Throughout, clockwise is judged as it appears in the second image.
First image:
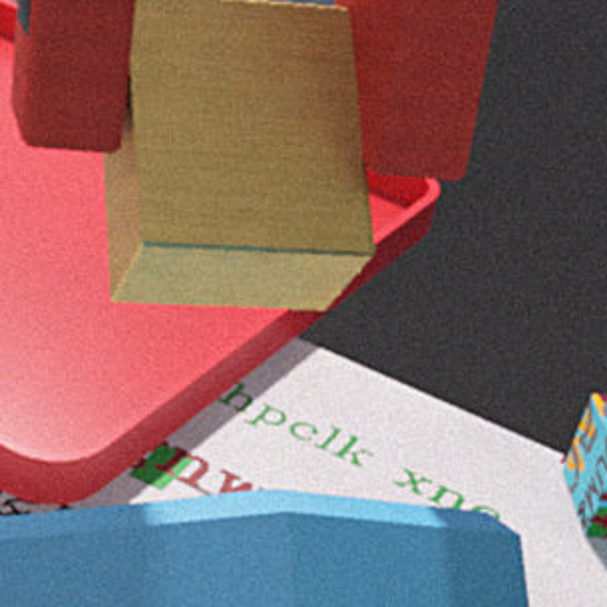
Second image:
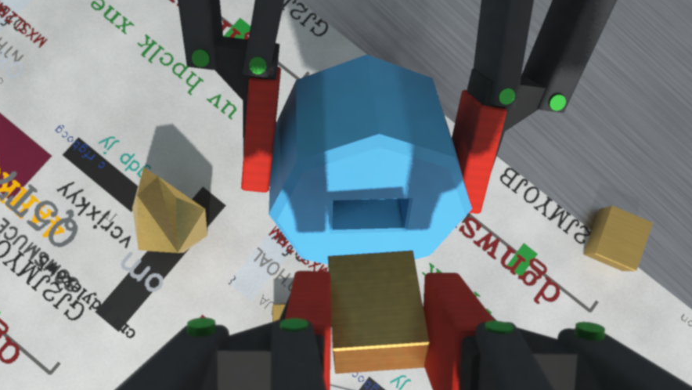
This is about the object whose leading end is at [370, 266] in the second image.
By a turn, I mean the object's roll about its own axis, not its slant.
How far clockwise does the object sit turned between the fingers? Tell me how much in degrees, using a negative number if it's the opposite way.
-3.5
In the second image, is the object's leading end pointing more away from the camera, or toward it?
Away
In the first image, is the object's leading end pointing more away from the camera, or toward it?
Toward
